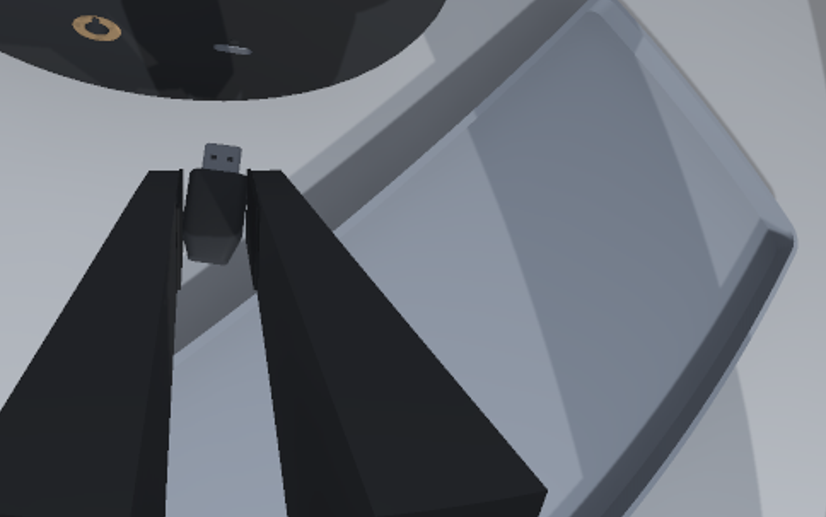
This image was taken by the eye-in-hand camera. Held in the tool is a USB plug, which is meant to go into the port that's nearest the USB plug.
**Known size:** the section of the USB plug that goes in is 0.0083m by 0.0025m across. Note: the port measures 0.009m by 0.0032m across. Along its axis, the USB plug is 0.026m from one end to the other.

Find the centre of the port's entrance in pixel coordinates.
(232, 49)

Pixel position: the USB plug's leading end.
(223, 146)

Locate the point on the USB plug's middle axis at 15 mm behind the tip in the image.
(214, 210)

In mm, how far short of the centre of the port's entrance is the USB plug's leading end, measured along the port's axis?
24.5 mm

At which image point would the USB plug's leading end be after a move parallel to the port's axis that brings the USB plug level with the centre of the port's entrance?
(236, 49)

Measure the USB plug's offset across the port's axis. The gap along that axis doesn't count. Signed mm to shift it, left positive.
0.9 mm

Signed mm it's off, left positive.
-0.9 mm
